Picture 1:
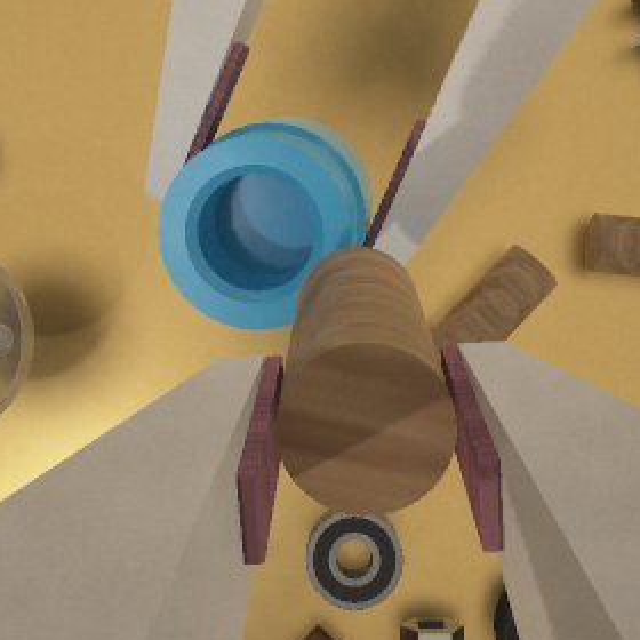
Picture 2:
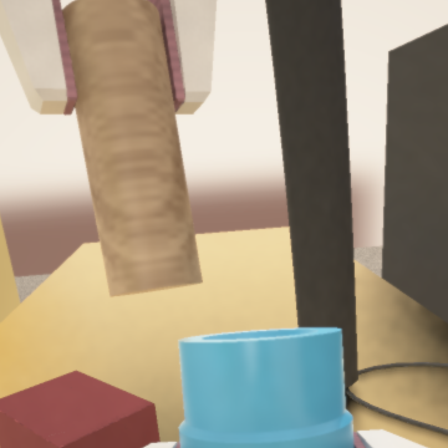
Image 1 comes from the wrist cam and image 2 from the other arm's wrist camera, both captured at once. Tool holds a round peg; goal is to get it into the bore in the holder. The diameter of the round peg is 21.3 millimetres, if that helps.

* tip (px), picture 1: [357, 306]
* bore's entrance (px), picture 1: [253, 234]
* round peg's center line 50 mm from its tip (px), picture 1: [364, 405]
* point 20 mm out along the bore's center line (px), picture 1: [233, 254]
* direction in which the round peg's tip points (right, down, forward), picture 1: [0.02, -0.15, 0.99]
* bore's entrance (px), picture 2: [259, 334]
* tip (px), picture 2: [157, 289]
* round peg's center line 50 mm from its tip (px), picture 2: [117, 60]
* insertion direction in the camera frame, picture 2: [0.07, 0.99, 0.11]
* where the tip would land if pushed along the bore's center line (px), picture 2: [161, 340]
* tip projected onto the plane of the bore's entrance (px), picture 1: [361, 291]

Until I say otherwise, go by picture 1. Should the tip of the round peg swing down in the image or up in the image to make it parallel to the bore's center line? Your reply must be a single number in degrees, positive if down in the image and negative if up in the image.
0.6

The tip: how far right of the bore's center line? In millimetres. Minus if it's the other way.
20.4

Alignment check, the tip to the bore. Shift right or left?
left

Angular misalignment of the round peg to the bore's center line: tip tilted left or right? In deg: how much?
left, 4.9°

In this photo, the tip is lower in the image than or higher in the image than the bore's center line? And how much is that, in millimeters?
lower, 10.3 mm
